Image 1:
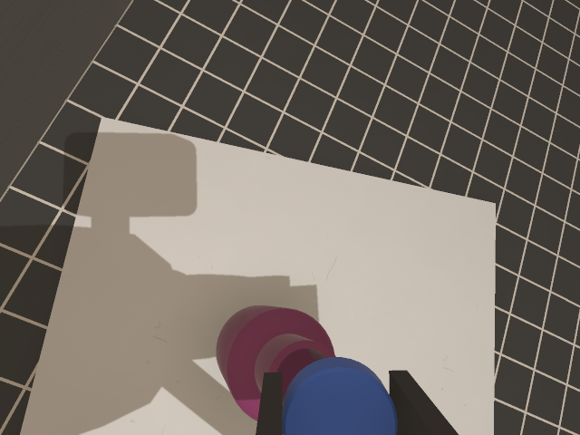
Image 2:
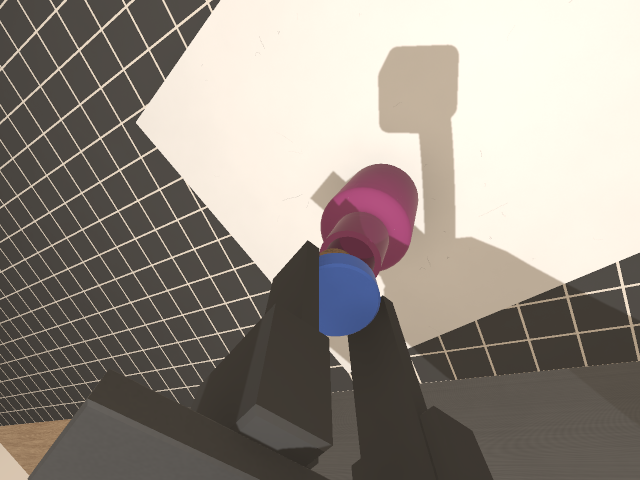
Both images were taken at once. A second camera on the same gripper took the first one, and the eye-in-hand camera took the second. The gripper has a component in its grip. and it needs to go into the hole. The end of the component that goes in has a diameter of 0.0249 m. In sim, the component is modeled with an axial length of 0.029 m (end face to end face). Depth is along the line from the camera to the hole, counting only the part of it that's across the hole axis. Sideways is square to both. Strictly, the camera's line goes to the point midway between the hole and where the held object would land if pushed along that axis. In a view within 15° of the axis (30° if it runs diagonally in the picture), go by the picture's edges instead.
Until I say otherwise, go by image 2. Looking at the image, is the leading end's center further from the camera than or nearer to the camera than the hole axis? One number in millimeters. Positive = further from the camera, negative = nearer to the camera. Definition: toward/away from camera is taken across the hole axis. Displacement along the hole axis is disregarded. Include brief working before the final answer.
Image 2: leading end at (333, 267), hole at (349, 260)
Image 1: leading end at (329, 385), hole at (306, 381)
Let g be the gap along the axis, d the offset away from image 2's camera, and s the offset to the right in image 2
s ≈ -4.9 mm
In image 2 it looks 6.3 mm out along the axis: 0.5 g + 0.87 d + 0.02 s = 6.3
In image 1 it looks 8.1 mm out along the axis: 0.35 g - 0.74 d - 0.57 s = 8.1
Solving: g = 13.9 mm, d = -0.6 mm
Final answer: -0.6
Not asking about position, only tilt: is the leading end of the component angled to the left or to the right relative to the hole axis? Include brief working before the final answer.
Leading end at (333, 267)
20 mm back along its center line: (335, 291)
If it were straight, that would be at (320, 289)
The difference has a component of 13.8 px to the right
At about 2.41 px/mm, that's 13.8 / 2.41 = 5.7 mm
Its rear end leans asin(5.7 / 20) = 17° that way, so its leading end points to the left
Final answer: Left
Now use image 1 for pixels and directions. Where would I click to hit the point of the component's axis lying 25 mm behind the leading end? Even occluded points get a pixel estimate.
(338, 420)
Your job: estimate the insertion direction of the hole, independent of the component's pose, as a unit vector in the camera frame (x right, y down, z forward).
[-0.26, 0.19, 0.95]
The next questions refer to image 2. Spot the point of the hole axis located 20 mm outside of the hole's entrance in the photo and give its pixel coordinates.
(339, 279)
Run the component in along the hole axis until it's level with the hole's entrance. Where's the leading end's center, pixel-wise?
(341, 254)
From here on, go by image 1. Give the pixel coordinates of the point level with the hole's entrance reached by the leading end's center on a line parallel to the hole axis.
(317, 378)
